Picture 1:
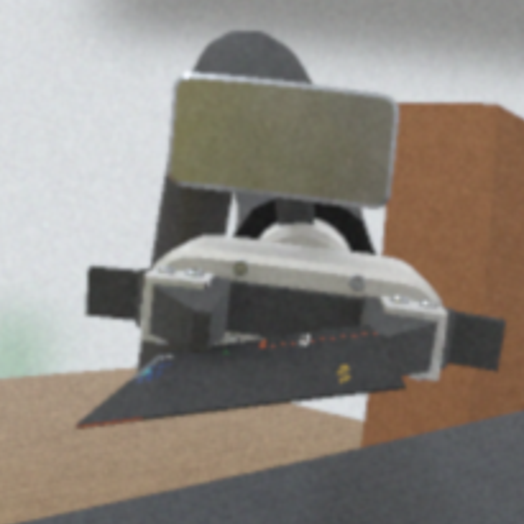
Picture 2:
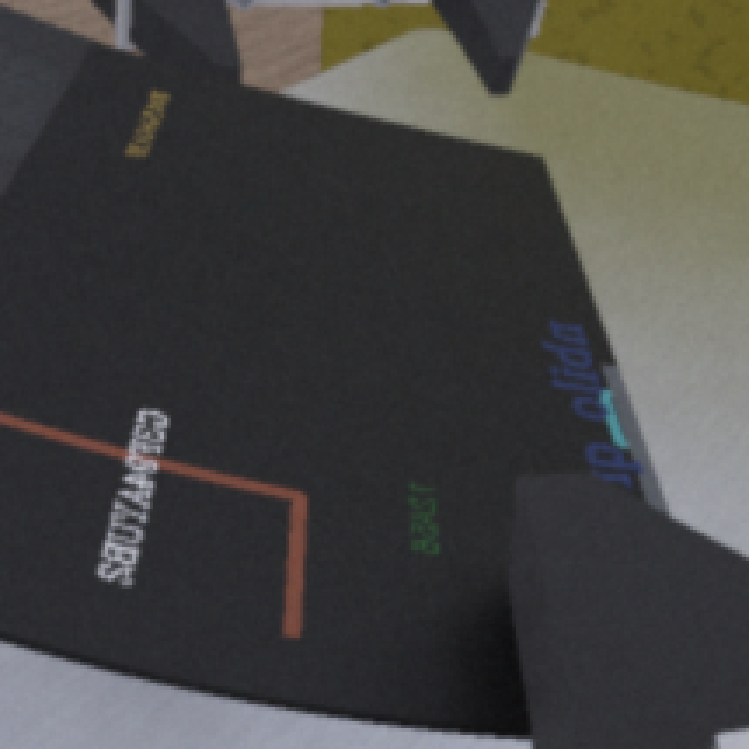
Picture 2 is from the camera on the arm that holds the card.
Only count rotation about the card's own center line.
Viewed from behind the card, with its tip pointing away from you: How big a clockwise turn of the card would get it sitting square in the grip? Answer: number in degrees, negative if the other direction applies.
-15

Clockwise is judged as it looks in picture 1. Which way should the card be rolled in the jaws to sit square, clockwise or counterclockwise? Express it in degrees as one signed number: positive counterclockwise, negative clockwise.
-15

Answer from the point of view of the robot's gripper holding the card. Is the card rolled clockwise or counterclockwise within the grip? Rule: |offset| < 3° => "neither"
clockwise

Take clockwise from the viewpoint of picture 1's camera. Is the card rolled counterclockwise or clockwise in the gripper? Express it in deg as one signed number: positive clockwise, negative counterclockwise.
-15

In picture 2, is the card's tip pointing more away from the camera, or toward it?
away
